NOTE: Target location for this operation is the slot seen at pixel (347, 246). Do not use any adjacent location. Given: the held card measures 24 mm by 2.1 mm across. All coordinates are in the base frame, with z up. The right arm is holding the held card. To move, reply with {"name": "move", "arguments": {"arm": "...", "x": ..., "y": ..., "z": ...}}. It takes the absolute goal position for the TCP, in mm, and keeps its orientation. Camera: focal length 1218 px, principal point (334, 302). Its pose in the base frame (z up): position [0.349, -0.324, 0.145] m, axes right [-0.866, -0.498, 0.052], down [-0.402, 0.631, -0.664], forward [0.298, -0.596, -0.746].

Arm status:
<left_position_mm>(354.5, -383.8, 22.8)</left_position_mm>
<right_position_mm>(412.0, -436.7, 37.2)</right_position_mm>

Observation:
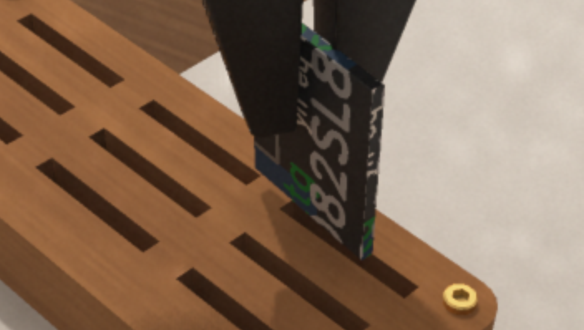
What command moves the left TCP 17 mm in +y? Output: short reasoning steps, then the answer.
Now at (354.5, -383.8, 22.8)
Move by (0.0, 17.0, 0.0)
x: 354.5 + 0.0 = 354.5
y: -383.8 + 17.0 = -366.8
z: 22.8 + 0.0 = 22.8
=> {"name": "move", "arguments": {"arm": "left", "x": 354.5, "y": -366.8, "z": 22.8}}
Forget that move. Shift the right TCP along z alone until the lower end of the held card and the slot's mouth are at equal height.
{"name": "move", "arguments": {"arm": "right", "x": 412.0, "y": -436.7, "z": 34.3}}
